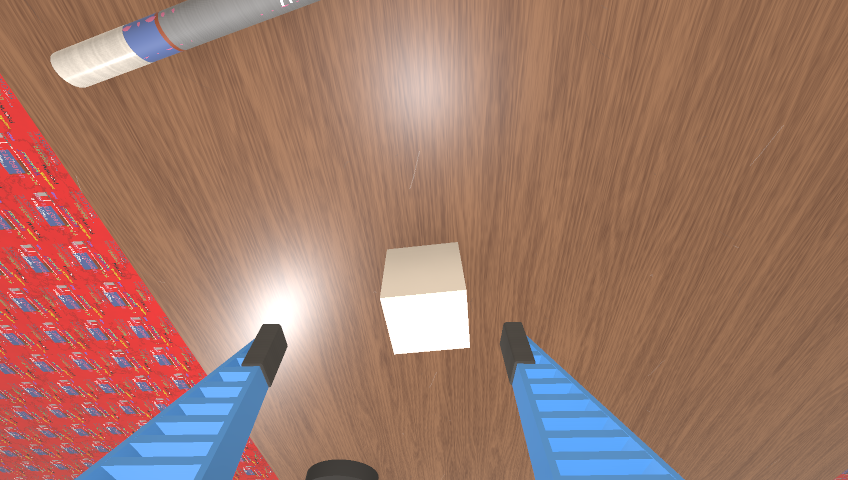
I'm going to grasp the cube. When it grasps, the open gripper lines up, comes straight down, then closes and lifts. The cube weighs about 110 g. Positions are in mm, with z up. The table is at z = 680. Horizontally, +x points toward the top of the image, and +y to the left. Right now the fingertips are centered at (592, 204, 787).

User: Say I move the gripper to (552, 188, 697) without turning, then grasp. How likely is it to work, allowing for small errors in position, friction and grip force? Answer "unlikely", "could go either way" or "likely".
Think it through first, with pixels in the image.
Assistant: Open fingertips: (369, 269) and (489, 268)
Their height above the table: 17 mm
Way in: clear.
The fingers overlap it by 32 mm from their tips.
Width at the pads: 49 mm
Once gripped, the pads press on it head-on.
Weight: about 110 g
Center of mass: (426, 296), 19 mm horizontally from the middle of where it's gripped
The pads can hold that.
Answer: likely

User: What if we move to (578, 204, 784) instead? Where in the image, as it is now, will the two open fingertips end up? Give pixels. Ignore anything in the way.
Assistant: (295, 352) and (494, 350)

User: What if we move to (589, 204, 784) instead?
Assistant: (289, 332) and (498, 331)

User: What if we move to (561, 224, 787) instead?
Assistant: (252, 387) and (443, 385)

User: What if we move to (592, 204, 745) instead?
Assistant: (315, 264) and (482, 263)
